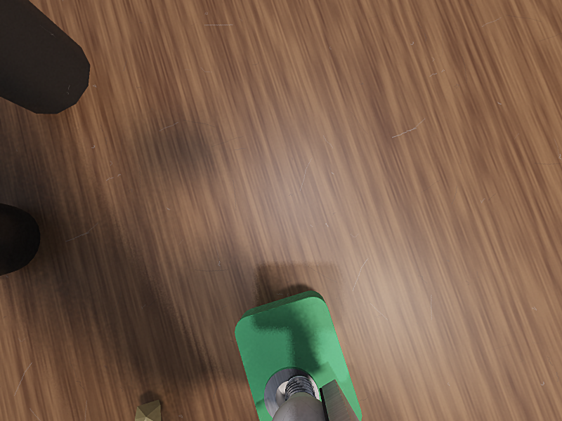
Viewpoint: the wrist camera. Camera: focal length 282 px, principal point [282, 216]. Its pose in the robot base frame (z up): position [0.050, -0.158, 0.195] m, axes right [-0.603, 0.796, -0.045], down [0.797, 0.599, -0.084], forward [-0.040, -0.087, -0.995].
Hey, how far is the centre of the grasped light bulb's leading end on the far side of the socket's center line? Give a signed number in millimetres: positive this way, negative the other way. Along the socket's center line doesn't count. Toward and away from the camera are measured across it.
-6.0

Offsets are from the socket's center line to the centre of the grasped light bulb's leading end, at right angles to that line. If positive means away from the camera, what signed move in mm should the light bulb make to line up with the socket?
+6.0 mm

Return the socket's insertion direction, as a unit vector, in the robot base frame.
[0.00, 0.00, -1.00]

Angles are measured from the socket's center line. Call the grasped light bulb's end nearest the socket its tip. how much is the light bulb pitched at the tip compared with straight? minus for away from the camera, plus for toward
+3°

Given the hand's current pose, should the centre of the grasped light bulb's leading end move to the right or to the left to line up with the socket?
Left

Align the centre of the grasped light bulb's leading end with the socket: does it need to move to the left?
Yes

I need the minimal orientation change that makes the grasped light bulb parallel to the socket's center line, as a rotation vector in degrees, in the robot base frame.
[4, -1, 0]

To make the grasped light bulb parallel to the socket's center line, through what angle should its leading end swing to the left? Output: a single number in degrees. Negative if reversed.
-3

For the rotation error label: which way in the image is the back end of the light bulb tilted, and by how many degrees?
Right, 3°

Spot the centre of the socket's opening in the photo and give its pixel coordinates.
[291, 397]

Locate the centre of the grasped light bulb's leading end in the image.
[299, 389]

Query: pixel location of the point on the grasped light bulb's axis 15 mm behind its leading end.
[301, 406]

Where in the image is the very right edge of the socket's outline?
[307, 397]

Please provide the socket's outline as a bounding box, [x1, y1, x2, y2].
[275, 380, 307, 413]

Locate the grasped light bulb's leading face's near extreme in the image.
[299, 376]

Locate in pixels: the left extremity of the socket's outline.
[275, 396]

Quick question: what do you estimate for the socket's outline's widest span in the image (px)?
33 px

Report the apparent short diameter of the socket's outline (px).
31 px

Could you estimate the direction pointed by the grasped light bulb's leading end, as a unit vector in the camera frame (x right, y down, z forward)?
[0.00, 0.04, 1.00]

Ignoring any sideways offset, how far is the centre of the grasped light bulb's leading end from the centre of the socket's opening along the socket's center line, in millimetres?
3.5 mm

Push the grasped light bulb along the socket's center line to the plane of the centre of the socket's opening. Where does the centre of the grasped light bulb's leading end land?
[299, 386]

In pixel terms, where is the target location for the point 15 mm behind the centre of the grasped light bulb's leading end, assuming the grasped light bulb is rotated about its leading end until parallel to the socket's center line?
[300, 405]
